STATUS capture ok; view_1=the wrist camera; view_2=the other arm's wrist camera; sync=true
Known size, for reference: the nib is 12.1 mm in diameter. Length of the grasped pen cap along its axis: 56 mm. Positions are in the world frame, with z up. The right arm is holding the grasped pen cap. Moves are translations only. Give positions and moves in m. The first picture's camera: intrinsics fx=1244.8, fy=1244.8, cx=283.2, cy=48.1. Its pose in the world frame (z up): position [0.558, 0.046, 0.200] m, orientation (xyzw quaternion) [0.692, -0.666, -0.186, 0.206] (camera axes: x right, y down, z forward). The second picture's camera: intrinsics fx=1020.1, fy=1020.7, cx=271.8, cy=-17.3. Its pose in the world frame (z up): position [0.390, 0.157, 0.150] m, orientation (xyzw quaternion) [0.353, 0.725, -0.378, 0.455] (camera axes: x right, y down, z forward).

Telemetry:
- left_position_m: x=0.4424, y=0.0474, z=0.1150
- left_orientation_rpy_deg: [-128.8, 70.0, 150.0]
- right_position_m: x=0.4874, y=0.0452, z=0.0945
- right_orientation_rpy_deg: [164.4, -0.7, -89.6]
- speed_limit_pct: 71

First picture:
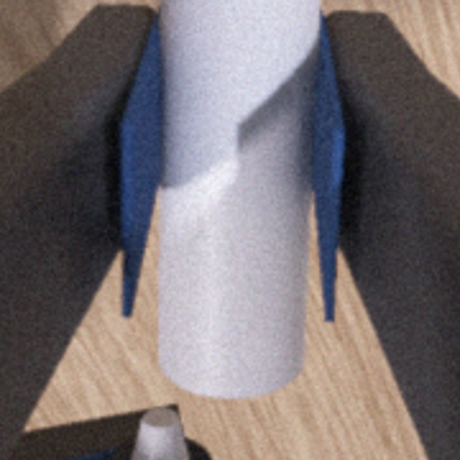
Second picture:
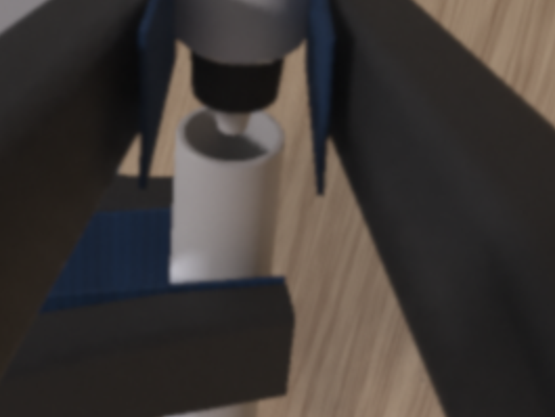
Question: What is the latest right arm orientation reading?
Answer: [164.4, -0.7, -89.6]

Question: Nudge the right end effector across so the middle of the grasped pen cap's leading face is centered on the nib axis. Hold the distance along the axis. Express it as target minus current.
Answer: x=0.0003, y=0.0071, z=0.0011
